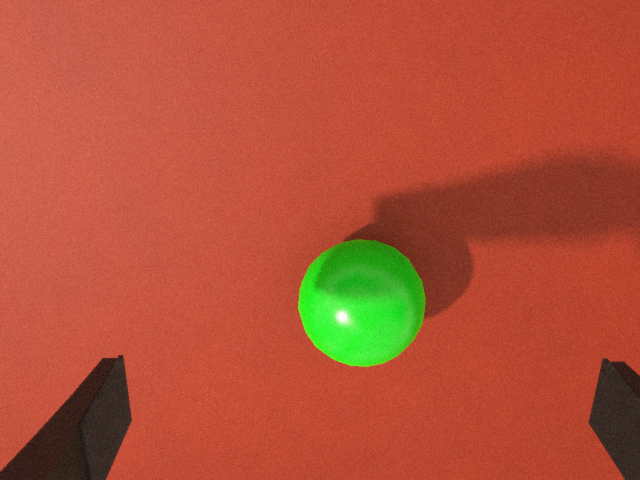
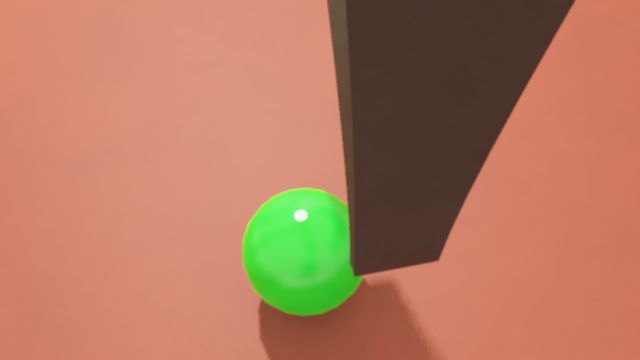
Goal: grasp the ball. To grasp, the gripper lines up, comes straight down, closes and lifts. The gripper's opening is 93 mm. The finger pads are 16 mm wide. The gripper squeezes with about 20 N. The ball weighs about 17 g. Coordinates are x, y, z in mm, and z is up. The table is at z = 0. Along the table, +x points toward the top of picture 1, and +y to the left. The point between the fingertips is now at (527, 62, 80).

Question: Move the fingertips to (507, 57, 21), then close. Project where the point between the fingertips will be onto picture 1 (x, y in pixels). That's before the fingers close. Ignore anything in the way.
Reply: (362, 326)

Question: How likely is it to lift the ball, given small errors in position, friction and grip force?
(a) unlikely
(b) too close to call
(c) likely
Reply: c
